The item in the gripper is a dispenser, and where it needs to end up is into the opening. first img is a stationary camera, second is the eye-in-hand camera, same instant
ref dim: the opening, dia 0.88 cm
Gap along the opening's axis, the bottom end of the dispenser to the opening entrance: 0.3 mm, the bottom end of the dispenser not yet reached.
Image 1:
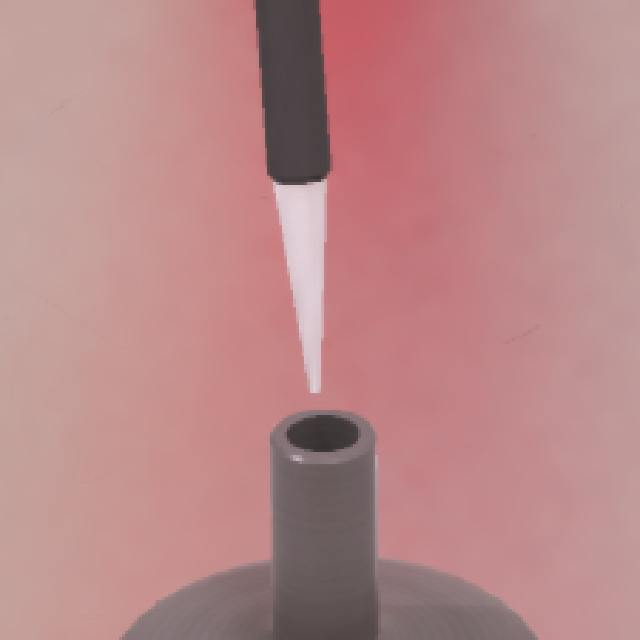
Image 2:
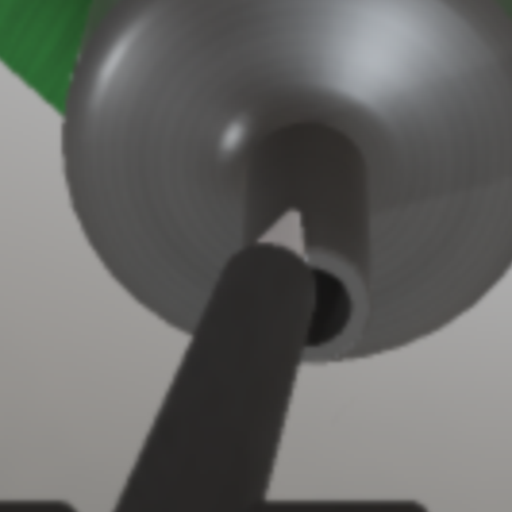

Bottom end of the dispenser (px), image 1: [315, 391]
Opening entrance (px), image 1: [323, 433]
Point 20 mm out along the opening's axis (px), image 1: [321, 282]
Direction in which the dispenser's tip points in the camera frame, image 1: [0.07, 1.00, 0.05]
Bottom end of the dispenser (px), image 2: [292, 217]
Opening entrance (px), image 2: [304, 307]
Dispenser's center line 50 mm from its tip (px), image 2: [237, 376]
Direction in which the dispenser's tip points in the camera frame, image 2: [0.06, -0.19, 0.98]
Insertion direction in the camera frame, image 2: [0.00, -0.45, 0.89]
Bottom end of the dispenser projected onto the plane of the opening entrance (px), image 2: [293, 215]
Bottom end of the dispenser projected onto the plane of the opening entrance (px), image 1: [315, 393]
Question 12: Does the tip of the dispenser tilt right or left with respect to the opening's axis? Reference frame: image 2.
Right
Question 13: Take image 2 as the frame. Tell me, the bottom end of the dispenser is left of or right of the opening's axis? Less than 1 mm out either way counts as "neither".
Left
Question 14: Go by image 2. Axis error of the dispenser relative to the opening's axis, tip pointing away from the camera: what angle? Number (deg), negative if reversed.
16
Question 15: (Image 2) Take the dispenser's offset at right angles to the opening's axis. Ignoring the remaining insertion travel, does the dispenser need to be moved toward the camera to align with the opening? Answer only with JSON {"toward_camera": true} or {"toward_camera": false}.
{"toward_camera": false}
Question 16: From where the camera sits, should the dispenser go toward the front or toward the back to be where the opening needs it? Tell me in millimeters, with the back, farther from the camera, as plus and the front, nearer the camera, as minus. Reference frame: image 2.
+10 mm
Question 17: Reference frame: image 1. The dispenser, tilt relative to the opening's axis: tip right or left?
Right
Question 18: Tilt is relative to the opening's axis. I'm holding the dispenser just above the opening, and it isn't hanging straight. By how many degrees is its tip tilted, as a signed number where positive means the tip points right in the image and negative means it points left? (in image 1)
3°
